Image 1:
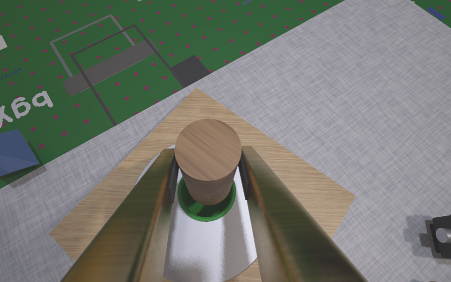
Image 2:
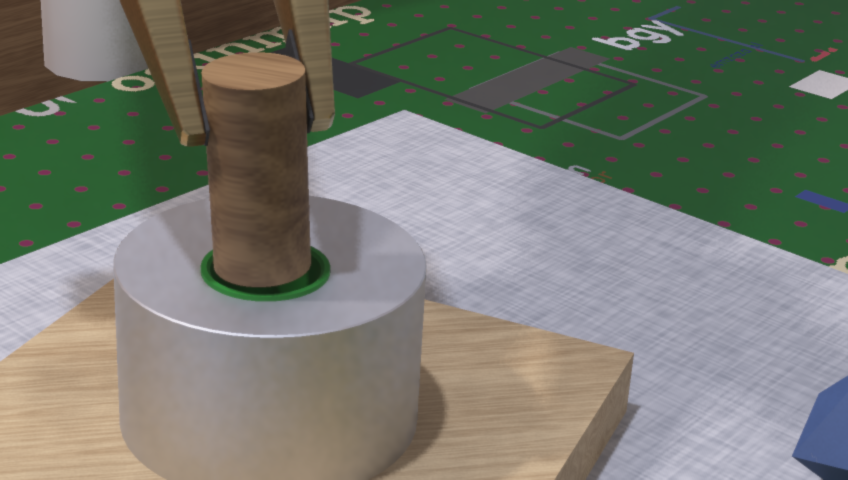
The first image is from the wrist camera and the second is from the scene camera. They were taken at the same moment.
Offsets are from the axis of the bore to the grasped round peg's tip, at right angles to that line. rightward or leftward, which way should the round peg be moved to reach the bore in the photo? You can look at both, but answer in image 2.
rightward
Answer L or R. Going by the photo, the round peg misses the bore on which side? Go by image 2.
L
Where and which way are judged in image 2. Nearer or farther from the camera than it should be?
nearer
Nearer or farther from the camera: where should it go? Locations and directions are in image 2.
farther
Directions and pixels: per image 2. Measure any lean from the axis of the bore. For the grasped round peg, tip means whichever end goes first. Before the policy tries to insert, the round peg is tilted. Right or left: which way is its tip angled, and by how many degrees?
Right, 3 degrees
